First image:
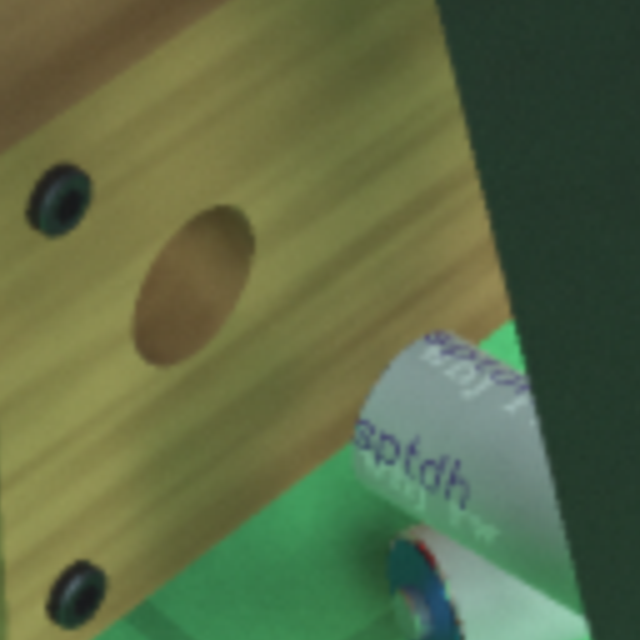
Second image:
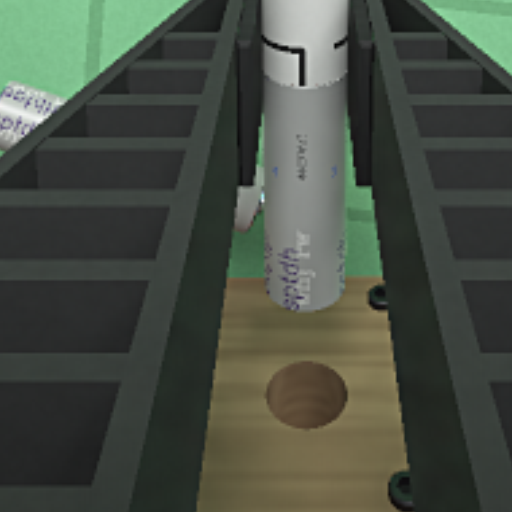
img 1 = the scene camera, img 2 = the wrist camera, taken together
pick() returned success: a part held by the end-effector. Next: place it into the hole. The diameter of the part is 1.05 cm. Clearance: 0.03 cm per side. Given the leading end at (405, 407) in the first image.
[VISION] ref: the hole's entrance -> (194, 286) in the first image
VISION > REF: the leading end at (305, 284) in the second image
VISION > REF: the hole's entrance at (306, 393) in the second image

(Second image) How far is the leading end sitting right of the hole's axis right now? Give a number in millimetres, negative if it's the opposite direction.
-0.2
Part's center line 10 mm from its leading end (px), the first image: (535, 484)
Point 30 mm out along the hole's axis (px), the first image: (575, 511)
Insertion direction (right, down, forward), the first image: [-0.72, -0.42, 0.55]
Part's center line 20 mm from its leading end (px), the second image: (305, 145)
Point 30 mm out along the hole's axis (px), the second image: (306, 194)
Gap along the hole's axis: 16.9 mm
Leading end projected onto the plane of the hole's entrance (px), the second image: (305, 393)
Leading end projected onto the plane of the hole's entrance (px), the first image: (196, 284)
